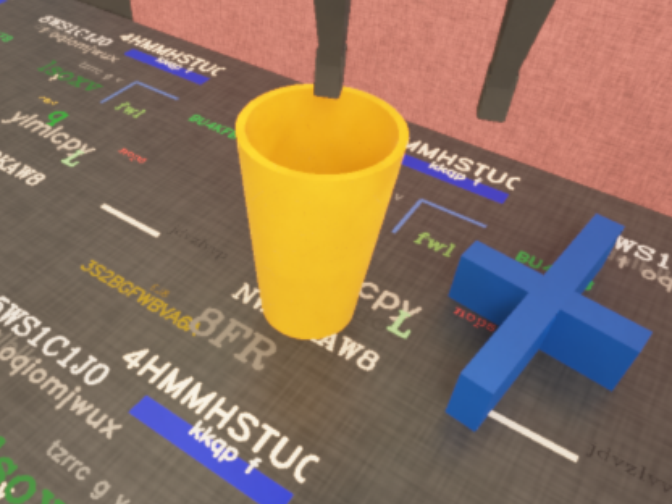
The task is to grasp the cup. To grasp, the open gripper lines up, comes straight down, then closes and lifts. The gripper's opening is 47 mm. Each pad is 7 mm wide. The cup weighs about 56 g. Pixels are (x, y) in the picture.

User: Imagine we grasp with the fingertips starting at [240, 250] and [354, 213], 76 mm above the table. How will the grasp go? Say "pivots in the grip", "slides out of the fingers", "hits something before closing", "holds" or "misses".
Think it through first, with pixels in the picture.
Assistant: Way in: a finger hits the cup at [371, 169].
Answer: hits something before closing
